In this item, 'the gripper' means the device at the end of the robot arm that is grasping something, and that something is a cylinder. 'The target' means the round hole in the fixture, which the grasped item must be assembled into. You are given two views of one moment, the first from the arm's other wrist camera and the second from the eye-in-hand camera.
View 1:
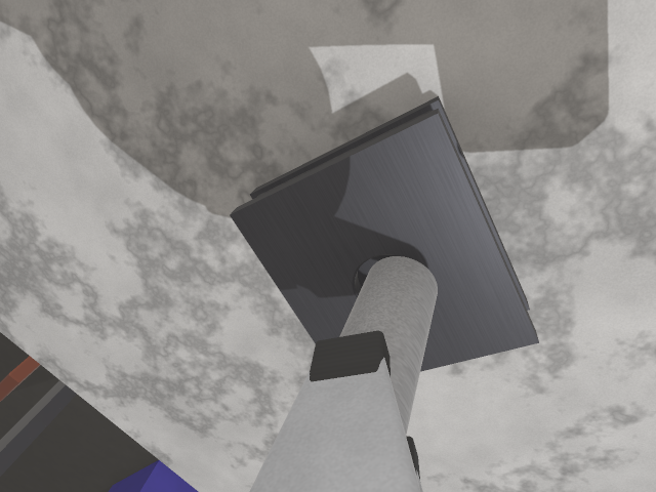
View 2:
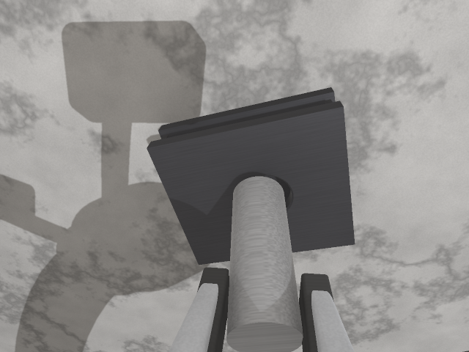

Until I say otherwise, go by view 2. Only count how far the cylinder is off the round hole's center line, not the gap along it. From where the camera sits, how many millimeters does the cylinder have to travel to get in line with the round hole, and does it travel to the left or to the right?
4.1 mm, to the right
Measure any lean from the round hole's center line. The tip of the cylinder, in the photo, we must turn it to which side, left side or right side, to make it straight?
right
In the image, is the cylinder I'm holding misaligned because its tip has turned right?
No
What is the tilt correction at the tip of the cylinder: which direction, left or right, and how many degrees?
Right, 2°
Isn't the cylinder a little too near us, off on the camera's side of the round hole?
Yes
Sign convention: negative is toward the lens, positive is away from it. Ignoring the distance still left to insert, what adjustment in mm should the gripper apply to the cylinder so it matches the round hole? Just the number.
6.5
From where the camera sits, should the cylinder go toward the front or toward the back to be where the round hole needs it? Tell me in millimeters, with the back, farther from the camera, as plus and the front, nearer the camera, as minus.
+6.5 mm
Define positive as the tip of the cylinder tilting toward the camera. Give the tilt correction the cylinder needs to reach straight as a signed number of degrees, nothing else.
-7
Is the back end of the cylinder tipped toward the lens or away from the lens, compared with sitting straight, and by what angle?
Away from the lens, 7°
